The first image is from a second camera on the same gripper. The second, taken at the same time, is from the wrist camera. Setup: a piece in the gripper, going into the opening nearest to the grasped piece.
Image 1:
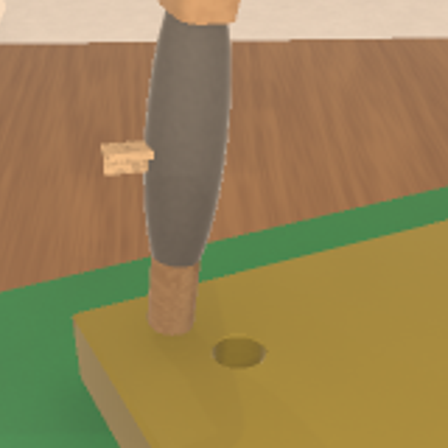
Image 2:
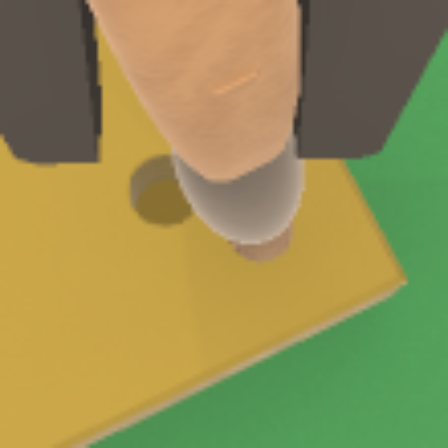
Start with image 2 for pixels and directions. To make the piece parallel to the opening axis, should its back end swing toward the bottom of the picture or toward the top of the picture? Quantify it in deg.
0.0°
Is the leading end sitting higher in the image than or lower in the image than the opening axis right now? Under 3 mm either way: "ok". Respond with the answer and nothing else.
lower
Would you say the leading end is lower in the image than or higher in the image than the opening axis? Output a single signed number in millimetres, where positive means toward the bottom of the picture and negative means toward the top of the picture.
3.8
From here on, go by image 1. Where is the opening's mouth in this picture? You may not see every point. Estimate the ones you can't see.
[238, 351]
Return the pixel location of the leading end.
[170, 322]
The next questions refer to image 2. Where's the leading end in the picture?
[260, 229]
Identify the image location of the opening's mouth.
[165, 189]
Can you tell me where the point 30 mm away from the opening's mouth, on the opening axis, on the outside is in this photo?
[149, 78]
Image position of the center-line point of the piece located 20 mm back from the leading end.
[242, 172]
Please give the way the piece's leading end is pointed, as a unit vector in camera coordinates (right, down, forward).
[0.12, 0.23, 0.97]
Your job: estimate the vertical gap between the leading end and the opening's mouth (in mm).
1.3
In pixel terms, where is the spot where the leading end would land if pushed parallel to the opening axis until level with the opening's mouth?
[259, 232]
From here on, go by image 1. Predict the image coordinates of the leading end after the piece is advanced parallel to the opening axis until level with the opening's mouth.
[170, 331]
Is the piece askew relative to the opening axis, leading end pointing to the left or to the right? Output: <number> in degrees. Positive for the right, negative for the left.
-6.2
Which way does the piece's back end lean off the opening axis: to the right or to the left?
right
